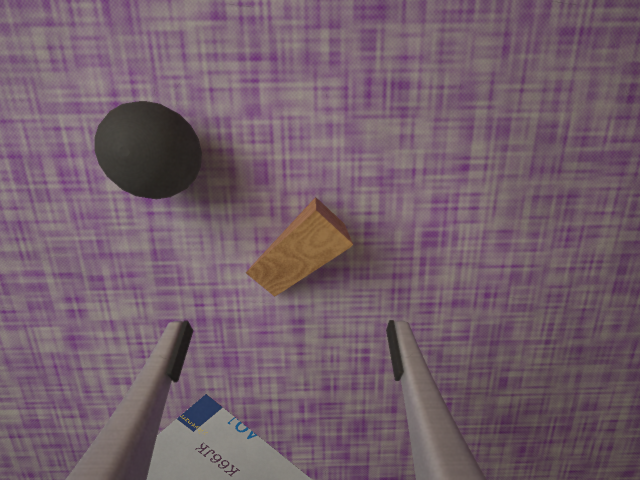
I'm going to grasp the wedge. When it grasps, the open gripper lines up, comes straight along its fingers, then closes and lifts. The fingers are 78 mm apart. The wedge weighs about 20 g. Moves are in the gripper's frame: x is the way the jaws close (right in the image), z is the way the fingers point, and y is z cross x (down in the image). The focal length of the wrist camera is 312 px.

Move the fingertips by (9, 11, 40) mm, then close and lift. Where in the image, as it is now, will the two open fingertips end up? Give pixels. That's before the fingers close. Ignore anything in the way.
(236, 265) and (388, 265)

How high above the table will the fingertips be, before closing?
27 mm

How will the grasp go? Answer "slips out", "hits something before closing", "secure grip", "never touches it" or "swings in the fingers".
slips out
